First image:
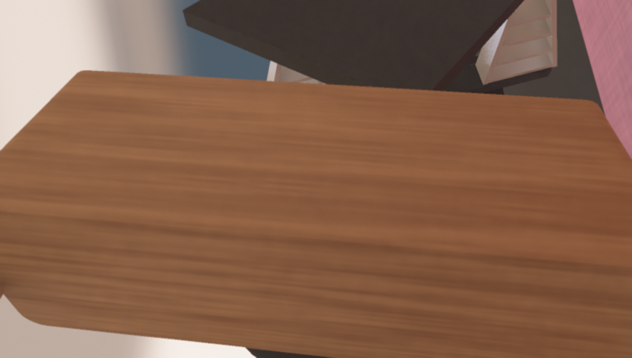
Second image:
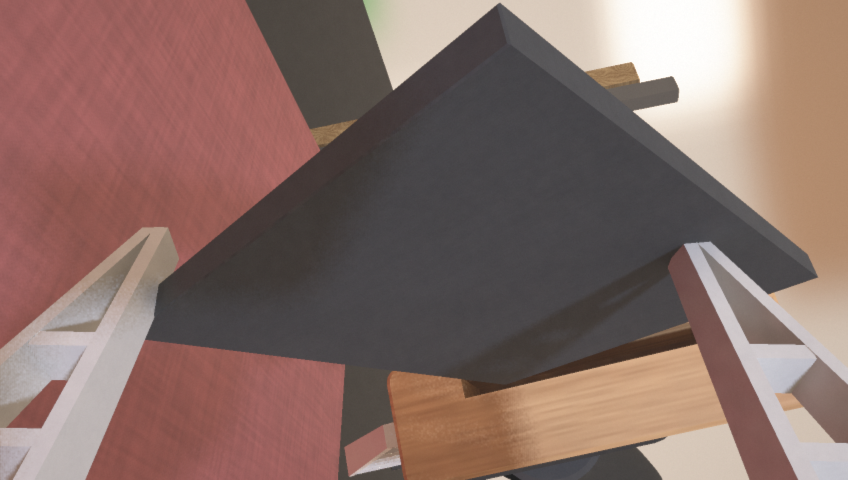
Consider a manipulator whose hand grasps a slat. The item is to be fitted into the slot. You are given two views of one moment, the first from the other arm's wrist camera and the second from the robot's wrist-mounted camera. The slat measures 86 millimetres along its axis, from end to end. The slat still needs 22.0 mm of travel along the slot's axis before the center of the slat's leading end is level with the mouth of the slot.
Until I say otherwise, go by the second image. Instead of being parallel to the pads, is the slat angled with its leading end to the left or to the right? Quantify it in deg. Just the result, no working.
45° right

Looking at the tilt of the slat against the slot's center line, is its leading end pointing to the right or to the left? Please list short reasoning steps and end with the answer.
Leading end at (633, 329)
50 mm back along its center line: (475, 283)
If it were straight, that would be at (673, 258)
The difference has a component of 196.8 px to the left
At about 7.51 px/mm, that's 196.8 / 7.51 = 26.2 mm
Its tail end leans asin(26.2 / 50) = 32° that way, so its leading end points to the right
So: Right

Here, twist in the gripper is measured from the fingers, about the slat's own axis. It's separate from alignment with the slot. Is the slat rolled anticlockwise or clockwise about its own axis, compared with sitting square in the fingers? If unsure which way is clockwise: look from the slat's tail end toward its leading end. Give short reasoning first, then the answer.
Across its leading end, its midline runs from (630, 319) to (636, 339)
Square in the fingers, that would run from (632, 319) to (634, 340)
So it's rolled about 12° anticlockwise
So: Anticlockwise

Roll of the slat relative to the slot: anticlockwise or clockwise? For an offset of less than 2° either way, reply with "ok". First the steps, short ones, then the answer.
Across its leading end, its midline runs from (630, 319) to (636, 339)
Matched to the slot, that would run from (630, 319) to (636, 339)
So it's rolled about 0°
So: ok

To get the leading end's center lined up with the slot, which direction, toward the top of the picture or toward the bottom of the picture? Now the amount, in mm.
1.8 mm down

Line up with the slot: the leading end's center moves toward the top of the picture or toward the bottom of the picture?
Down

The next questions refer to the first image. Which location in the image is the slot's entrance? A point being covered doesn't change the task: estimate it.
(294, 119)

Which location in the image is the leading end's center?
(284, 59)

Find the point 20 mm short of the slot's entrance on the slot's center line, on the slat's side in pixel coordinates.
(308, 67)

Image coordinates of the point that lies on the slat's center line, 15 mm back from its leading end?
(323, 29)

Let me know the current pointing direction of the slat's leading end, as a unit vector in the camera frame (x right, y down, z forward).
[-0.61, 0.62, -0.50]

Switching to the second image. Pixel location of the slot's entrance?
(601, 354)

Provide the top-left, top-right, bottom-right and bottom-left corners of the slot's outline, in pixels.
(460, 377), (745, 308), (754, 330), (465, 398)

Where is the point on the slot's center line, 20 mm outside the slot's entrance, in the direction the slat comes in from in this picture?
(606, 341)

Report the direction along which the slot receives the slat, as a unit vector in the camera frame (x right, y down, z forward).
[0.22, 0.30, 0.93]

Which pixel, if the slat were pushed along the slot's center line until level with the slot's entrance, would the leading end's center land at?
(624, 346)

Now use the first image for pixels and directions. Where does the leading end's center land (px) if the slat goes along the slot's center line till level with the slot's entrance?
(265, 114)
